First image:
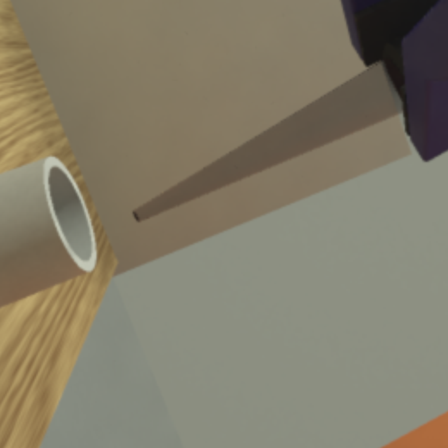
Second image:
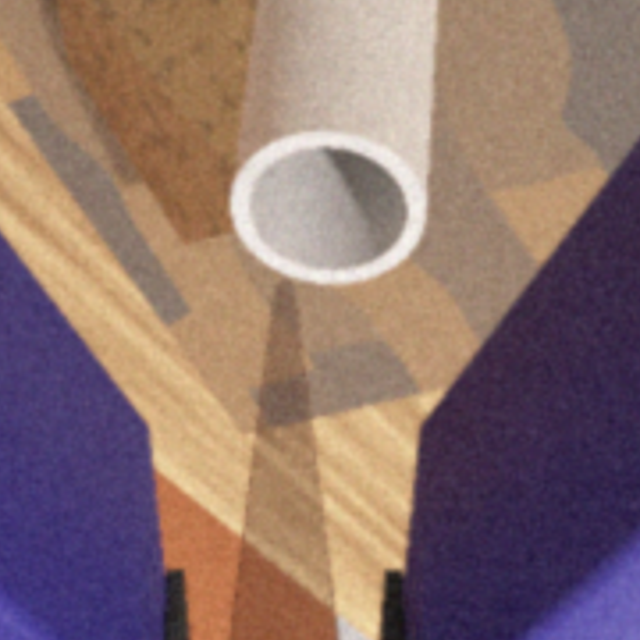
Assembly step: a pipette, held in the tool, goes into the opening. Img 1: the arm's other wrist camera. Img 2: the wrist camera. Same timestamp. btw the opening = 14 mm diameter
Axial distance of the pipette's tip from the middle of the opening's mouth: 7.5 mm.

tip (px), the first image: (135, 216)
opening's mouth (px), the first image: (71, 213)
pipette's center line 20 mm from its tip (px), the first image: (266, 150)
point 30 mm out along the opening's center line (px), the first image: (280, 134)
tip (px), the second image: (284, 289)
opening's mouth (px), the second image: (328, 211)
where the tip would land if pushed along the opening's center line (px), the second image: (291, 225)
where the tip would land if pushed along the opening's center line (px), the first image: (80, 238)

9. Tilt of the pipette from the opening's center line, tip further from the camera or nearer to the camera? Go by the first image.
further

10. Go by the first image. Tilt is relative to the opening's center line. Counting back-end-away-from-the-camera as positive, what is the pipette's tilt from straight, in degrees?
-2.1 degrees

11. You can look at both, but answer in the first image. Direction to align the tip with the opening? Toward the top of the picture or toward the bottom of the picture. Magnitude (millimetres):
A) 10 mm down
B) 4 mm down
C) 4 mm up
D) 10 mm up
C

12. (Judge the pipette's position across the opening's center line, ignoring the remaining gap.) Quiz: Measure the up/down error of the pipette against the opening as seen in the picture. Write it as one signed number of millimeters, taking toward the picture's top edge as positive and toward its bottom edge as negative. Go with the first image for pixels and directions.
-4 mm

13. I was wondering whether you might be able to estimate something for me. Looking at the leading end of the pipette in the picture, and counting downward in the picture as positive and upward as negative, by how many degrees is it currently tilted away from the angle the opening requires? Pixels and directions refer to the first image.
+6.2°

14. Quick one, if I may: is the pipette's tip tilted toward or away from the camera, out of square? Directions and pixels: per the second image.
Away

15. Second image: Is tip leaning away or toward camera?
away

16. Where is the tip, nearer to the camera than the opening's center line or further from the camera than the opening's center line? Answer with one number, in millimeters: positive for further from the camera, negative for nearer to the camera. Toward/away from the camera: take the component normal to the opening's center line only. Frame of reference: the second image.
2

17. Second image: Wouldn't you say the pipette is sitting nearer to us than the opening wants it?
No
